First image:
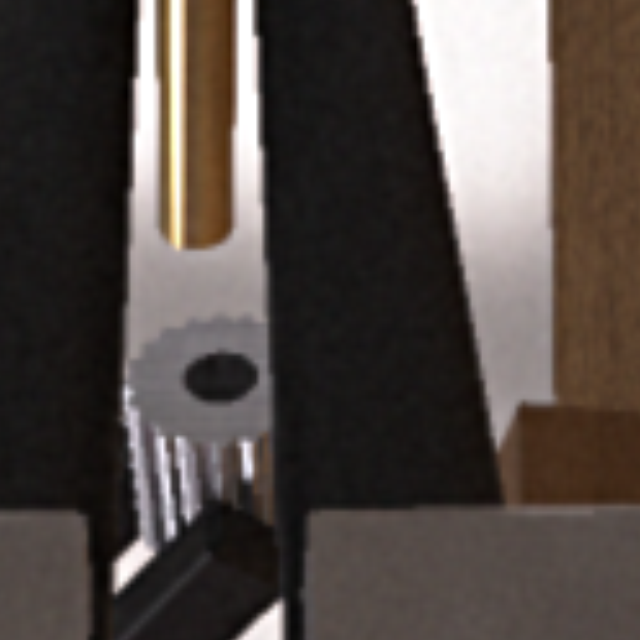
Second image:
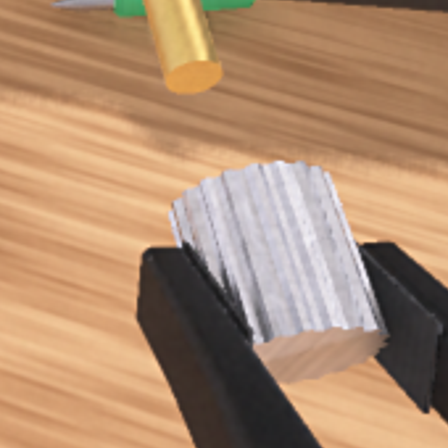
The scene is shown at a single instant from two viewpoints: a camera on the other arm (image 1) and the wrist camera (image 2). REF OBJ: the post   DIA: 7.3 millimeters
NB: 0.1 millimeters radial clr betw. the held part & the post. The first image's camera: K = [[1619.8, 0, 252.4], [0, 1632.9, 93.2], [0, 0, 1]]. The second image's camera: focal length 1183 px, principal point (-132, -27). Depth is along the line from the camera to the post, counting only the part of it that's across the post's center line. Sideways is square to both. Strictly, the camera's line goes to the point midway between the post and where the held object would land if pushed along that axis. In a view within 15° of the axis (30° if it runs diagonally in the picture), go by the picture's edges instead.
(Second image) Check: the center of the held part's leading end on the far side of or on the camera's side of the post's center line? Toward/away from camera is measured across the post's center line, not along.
Far side

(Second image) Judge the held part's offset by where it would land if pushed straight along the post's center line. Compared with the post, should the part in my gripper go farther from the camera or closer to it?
It should go closer to the camera.

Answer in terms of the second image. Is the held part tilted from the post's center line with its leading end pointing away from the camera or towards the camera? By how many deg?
5.3° towards

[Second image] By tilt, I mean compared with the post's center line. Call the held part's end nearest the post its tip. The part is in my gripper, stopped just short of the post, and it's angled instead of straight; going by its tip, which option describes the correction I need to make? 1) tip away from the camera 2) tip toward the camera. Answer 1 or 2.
1

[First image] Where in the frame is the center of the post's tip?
(196, 225)

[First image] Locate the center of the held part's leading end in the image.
(220, 377)

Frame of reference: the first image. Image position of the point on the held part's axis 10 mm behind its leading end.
(227, 451)

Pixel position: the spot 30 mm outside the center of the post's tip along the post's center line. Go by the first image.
(195, 447)

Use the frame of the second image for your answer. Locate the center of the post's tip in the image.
(193, 77)

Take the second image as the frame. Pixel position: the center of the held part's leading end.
(248, 198)

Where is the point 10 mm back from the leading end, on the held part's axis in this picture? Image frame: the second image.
(273, 277)

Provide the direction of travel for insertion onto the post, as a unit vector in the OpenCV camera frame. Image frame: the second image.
[-0.06, -0.75, 0.66]

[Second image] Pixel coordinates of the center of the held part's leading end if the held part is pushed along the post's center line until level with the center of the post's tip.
(215, 89)

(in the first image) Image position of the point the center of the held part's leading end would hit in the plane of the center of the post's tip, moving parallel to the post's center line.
(222, 250)
